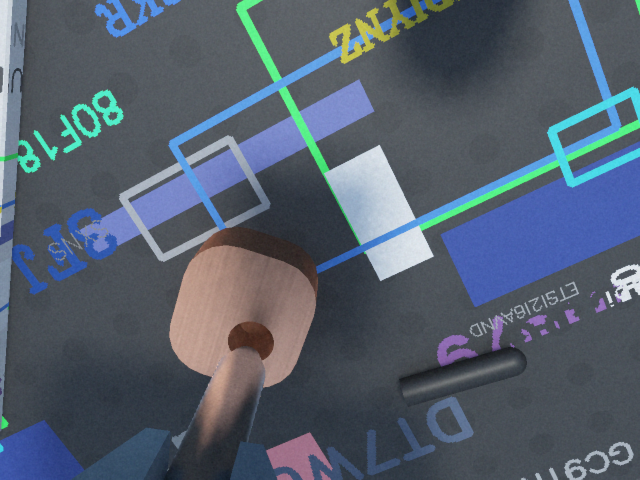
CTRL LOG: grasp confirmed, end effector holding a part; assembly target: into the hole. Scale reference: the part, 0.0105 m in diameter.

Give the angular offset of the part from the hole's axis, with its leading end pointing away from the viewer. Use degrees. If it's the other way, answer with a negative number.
4

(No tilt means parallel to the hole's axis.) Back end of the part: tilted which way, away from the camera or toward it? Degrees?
Toward the camera, 4°

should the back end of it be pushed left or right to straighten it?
right

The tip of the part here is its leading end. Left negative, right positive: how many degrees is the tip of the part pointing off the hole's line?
2°

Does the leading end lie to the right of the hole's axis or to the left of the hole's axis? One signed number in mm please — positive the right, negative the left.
0.1

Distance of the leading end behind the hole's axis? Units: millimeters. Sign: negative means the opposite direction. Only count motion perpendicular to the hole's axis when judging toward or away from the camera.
0.1

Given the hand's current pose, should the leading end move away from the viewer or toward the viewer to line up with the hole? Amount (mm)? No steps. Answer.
0.1 mm toward
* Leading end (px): (246, 358)
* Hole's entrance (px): (250, 342)
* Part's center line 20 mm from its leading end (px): (227, 409)
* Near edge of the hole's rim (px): (256, 322)
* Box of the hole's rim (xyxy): [227, 321, 273, 362]
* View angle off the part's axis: 29 degrees
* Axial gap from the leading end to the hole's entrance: 7.2 mm
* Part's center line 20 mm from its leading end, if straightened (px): (229, 415)
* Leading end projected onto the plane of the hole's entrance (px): (251, 342)
